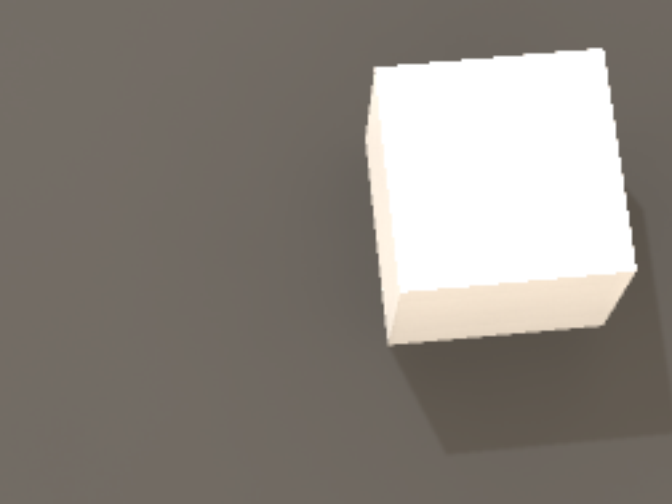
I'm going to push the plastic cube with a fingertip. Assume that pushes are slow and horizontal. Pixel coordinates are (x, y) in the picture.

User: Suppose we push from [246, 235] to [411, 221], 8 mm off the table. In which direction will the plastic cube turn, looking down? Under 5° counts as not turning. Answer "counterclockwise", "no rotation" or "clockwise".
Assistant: no rotation
